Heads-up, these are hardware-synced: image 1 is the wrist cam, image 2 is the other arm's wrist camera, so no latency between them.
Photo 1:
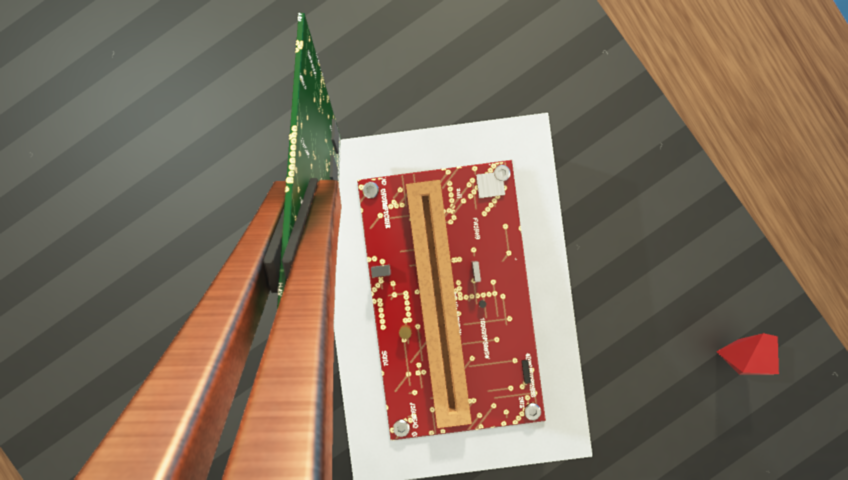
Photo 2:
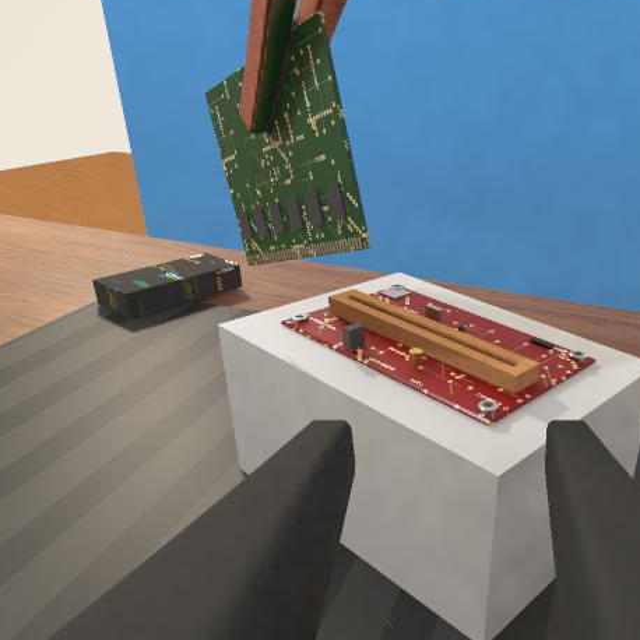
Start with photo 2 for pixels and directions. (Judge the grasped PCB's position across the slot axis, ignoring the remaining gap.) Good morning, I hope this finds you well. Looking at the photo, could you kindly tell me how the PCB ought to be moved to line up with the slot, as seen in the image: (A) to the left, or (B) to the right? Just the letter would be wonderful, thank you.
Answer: B

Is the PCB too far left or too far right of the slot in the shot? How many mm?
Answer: Left, 45 mm

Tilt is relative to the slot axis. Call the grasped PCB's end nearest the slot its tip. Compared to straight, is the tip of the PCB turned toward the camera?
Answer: Yes

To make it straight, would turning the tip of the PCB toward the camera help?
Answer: No

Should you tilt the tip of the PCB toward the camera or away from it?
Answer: away

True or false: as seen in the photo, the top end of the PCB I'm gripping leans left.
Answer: True

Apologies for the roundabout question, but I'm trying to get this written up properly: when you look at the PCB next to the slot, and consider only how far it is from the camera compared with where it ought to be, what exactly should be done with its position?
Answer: Move it farther from the camera

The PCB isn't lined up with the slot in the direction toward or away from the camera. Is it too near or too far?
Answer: Too near
